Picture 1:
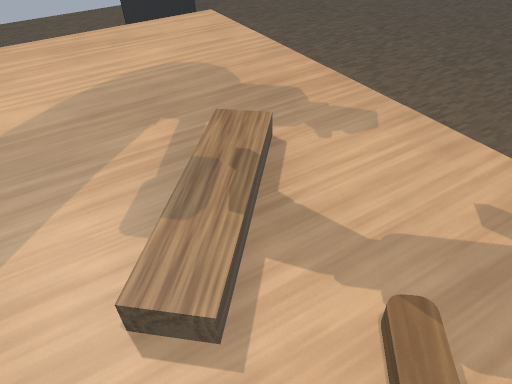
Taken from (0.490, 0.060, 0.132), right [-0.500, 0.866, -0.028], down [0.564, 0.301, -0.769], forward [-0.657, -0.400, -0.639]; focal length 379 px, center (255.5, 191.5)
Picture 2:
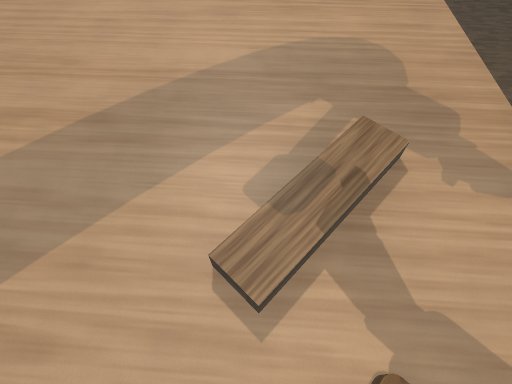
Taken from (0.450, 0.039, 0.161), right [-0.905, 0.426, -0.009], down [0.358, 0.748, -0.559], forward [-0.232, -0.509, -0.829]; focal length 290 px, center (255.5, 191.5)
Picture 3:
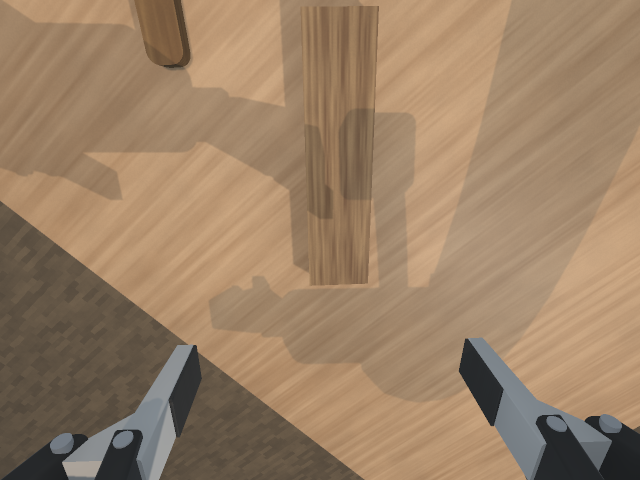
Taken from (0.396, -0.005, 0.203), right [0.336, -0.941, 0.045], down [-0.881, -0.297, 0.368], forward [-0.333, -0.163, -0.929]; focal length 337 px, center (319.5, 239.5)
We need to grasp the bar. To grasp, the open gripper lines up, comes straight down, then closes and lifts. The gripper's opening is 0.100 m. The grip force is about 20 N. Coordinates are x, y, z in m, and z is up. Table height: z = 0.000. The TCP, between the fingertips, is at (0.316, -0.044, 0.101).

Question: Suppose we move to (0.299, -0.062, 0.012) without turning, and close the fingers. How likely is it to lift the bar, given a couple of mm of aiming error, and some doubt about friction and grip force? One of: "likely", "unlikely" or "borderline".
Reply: borderline

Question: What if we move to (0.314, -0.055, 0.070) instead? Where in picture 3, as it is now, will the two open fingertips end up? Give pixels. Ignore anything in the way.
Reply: (240, 324) and (452, 319)

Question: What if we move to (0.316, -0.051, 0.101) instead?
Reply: (217, 366) and (477, 359)

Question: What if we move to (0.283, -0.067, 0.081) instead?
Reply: (245, 396) and (453, 390)

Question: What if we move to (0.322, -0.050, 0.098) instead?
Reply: (219, 349) and (478, 342)
